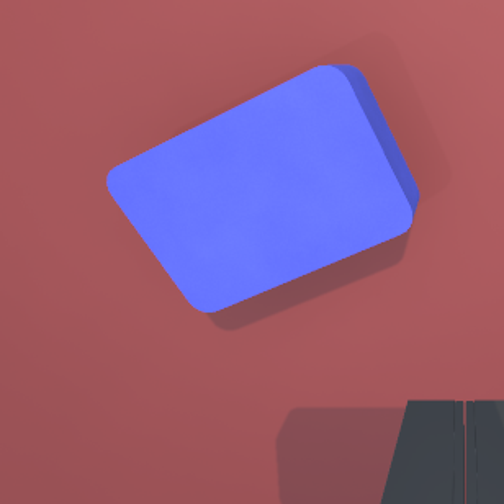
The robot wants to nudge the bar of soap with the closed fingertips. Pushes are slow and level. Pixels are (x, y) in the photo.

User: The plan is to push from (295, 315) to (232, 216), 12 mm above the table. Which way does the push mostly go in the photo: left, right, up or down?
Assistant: up

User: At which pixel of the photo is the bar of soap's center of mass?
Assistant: (275, 191)

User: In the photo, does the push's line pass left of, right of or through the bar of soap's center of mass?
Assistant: Left of it

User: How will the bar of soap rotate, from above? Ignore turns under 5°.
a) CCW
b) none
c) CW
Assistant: c
